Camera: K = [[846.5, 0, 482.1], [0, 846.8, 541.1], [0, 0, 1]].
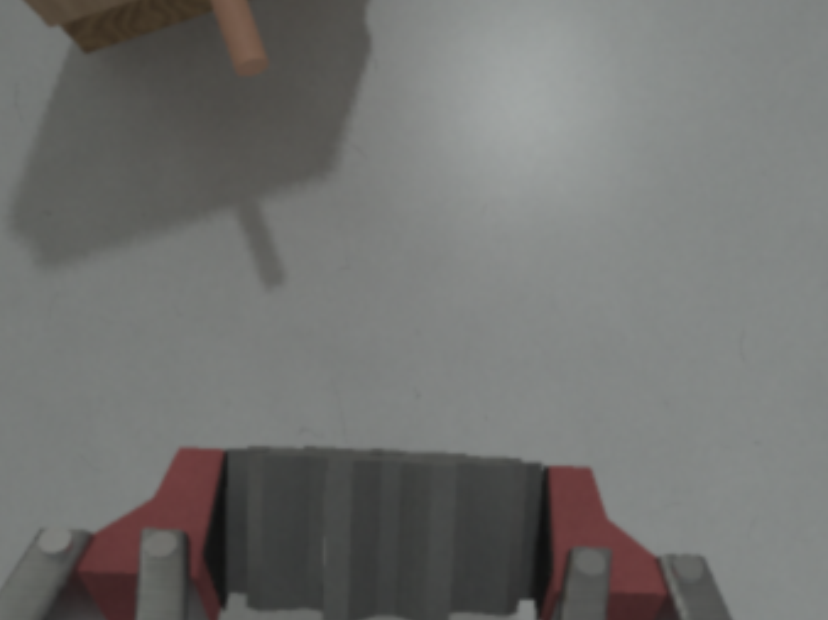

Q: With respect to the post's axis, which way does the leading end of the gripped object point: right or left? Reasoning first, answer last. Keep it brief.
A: Leading end at (388, 455)
20 mm back along its center line: (384, 570)
If it were straight, that would be at (427, 564)
The difference has a component of 42.7 px left
At about 5.78 px/mm, that's 42.7 / 5.78 = 7.4 mm
Its back end leans asin(7.4 / 20) = 22° that way, so its leading end points right
Answer: Right
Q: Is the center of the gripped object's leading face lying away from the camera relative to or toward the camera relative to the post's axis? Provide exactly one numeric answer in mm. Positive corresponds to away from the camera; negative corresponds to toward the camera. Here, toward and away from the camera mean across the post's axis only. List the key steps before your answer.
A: Leading end at (388, 455), post at (252, 67)
Gap along the axis ≈ 66.6 mm
Pushed straight on, it lands at (246, 56)
Its miss has a component of 12.2 px toward the camera
Scale that way ≈ 2.9 px/mm
Offset = 12.2 / 2.9 = 4.2 mm
Answer: -4.2
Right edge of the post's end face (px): (268, 62)
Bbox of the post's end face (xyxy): [235, 58, 268, 76]
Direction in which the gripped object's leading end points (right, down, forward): [0.05, -0.99, -0.14]
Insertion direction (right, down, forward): [-0.32, -0.93, -0.15]
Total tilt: 22 degrees
